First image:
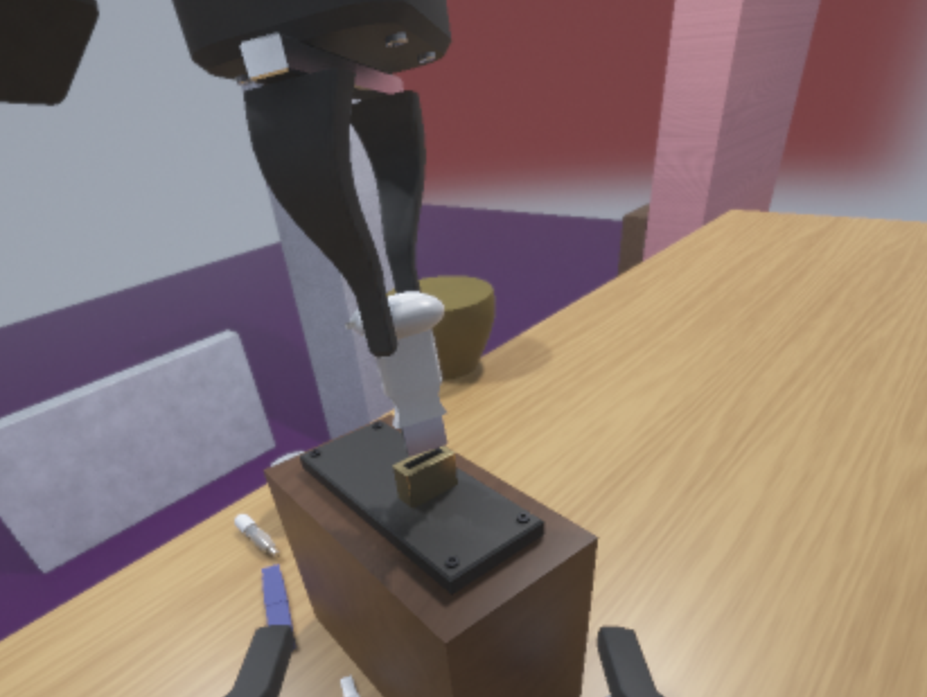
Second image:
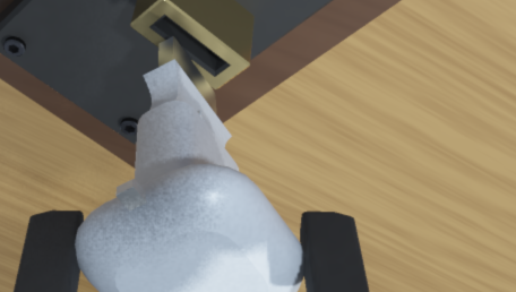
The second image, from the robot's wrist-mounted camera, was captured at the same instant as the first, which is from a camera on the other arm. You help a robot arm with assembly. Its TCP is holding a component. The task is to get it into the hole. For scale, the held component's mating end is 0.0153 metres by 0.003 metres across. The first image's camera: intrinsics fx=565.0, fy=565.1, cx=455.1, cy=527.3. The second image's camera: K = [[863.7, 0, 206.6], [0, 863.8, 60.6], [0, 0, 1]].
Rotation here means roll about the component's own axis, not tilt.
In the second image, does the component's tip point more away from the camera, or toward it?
Away
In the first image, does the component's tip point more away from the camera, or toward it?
Away
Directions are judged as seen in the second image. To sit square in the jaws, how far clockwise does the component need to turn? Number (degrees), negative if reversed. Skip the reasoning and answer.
31
